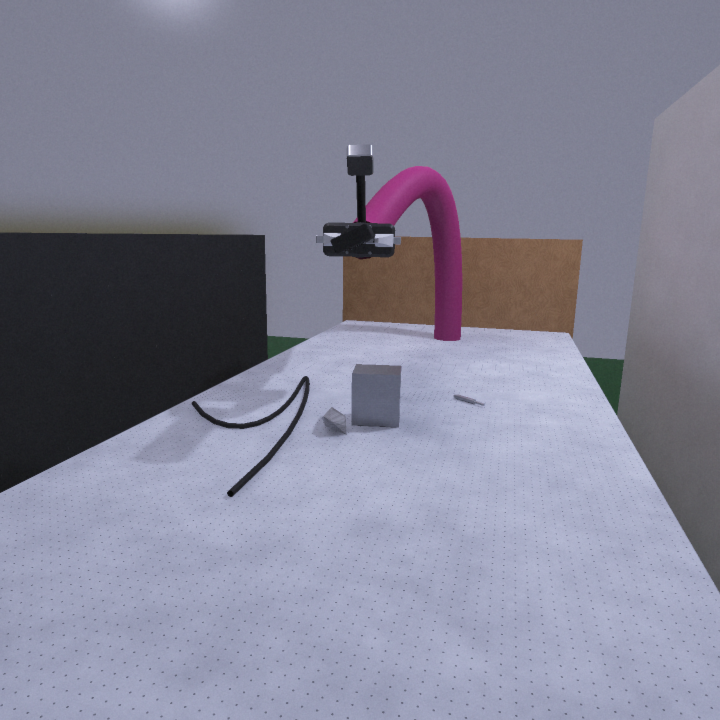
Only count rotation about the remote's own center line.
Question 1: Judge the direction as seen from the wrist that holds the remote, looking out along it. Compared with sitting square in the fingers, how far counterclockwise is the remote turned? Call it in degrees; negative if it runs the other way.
-26
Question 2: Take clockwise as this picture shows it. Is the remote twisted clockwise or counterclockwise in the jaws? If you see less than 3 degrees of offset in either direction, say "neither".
counterclockwise
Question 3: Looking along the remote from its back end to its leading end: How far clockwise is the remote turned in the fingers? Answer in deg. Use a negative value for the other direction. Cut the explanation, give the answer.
26
